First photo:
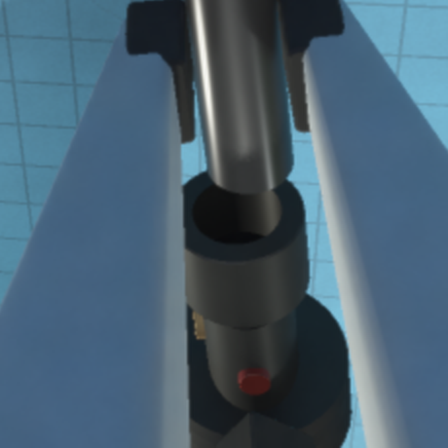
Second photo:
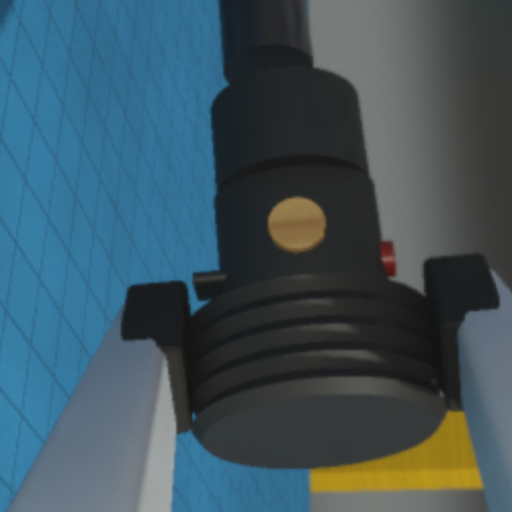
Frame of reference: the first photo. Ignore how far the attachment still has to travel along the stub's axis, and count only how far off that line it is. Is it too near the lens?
Yes
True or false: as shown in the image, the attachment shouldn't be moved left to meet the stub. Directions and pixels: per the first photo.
True
